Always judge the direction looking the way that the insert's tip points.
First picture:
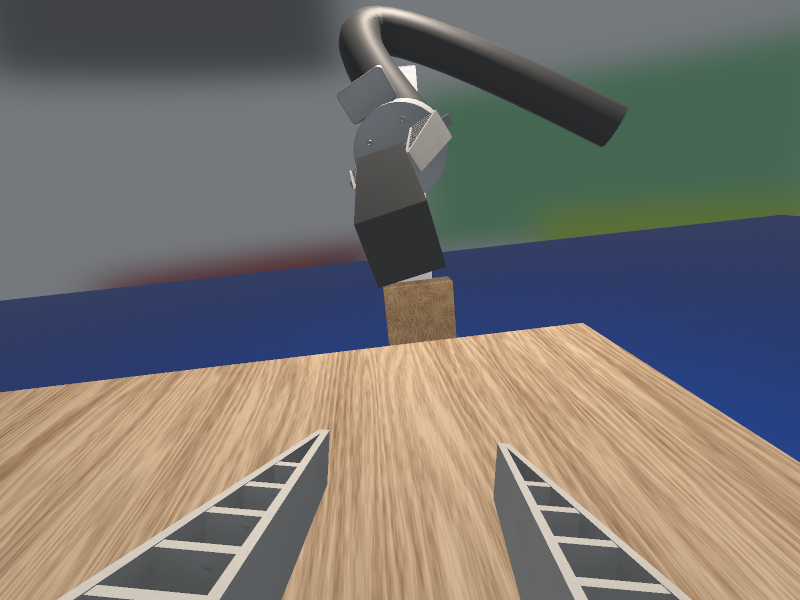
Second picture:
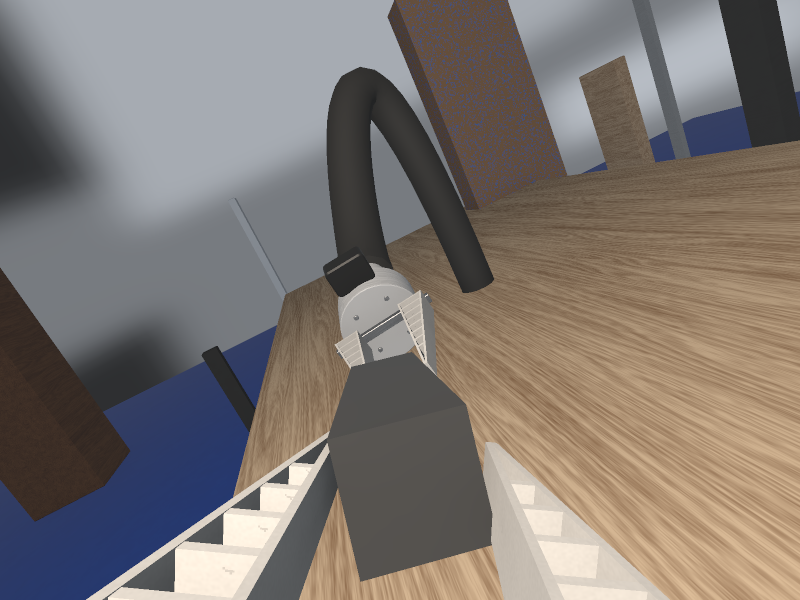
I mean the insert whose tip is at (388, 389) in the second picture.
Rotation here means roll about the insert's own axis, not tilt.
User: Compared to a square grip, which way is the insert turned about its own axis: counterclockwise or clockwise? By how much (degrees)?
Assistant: 17° counterclockwise

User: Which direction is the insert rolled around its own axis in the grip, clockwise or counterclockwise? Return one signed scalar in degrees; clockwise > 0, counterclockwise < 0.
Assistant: -17
